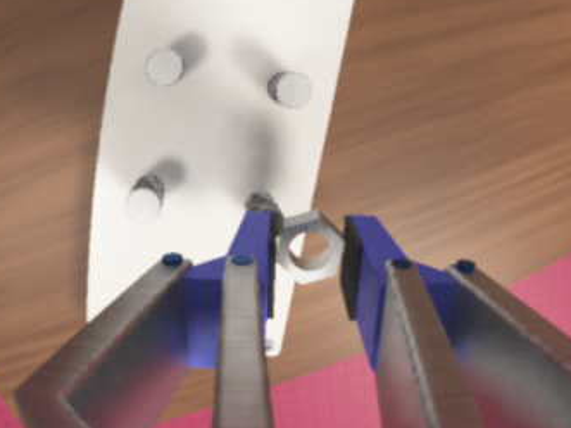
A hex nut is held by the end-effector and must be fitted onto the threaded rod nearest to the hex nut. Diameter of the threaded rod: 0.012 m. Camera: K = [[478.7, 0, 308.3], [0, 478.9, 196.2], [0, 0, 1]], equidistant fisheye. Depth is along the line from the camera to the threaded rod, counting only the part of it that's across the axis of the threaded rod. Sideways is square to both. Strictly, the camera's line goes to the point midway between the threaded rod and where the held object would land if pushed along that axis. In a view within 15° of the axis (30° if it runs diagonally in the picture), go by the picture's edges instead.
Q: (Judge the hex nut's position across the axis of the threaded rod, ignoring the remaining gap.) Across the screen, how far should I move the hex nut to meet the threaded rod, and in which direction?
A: 9 mm to the left
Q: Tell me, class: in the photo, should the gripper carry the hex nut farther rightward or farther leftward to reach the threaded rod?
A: It should carry it farther leftward.
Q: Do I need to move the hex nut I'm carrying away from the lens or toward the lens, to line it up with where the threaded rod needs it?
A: I need to move it toward the lens.
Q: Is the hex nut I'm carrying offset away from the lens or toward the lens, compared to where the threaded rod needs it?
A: It's offset away from the lens.
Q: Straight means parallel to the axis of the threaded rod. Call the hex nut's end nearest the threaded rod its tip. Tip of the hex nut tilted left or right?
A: Right
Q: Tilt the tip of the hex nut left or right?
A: Left
